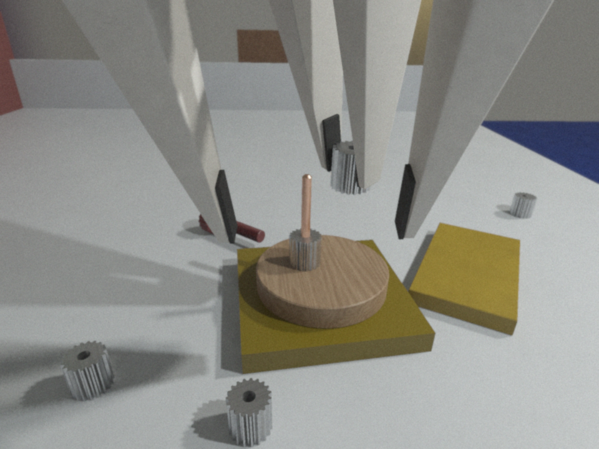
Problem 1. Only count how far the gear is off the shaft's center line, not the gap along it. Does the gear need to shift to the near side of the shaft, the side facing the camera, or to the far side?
far
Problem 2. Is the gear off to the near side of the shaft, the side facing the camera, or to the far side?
near
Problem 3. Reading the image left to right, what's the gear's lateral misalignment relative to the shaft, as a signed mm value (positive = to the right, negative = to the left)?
+26.0 mm
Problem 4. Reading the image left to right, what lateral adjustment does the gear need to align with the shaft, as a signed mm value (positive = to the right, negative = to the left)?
-26.0 mm
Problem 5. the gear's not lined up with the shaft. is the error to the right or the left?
to the right
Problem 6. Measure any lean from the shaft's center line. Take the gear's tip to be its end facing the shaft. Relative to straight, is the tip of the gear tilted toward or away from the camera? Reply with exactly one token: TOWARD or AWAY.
AWAY
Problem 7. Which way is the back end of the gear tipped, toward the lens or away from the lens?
Toward the lens
